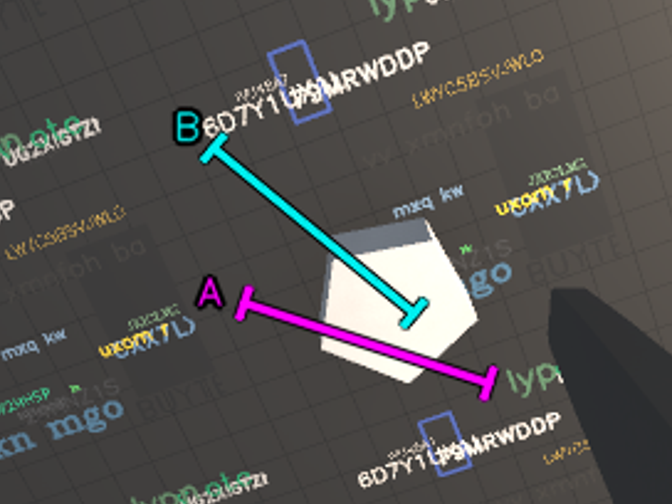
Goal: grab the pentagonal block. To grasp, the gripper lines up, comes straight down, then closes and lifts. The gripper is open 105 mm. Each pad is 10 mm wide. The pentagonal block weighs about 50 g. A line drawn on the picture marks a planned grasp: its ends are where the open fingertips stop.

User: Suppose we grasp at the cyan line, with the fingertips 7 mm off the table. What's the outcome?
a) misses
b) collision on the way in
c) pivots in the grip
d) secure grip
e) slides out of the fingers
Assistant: b
